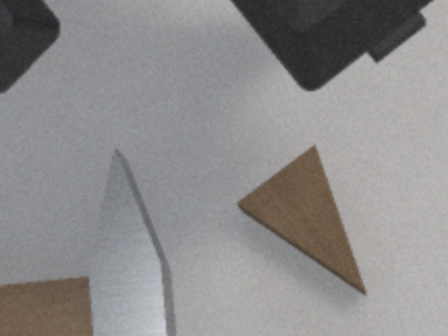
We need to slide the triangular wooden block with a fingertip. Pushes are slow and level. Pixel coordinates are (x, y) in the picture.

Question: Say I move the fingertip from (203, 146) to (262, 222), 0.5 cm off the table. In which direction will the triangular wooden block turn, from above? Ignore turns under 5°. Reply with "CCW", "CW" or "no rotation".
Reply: CCW
